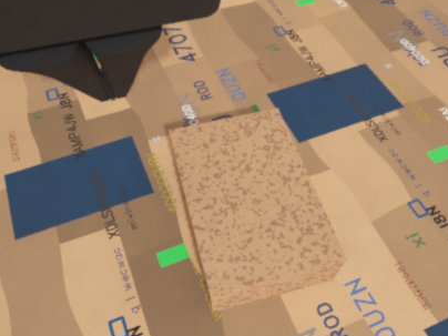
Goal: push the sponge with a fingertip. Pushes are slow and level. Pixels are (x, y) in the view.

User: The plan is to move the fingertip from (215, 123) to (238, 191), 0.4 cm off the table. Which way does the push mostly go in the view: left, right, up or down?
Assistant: down

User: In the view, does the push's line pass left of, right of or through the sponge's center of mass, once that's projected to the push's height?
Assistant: Through it

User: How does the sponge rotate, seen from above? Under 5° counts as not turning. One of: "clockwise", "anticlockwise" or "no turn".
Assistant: no turn
